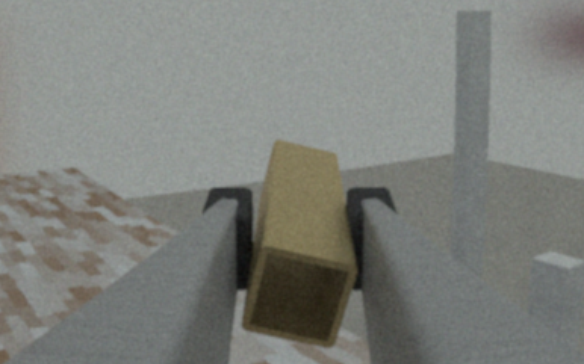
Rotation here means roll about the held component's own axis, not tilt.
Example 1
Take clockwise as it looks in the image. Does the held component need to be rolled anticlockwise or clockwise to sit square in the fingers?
anticlockwise
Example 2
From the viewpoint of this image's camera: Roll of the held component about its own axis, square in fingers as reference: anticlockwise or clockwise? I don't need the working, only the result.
clockwise
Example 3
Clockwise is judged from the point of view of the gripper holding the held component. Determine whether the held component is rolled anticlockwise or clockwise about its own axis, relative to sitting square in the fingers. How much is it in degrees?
14 deg clockwise
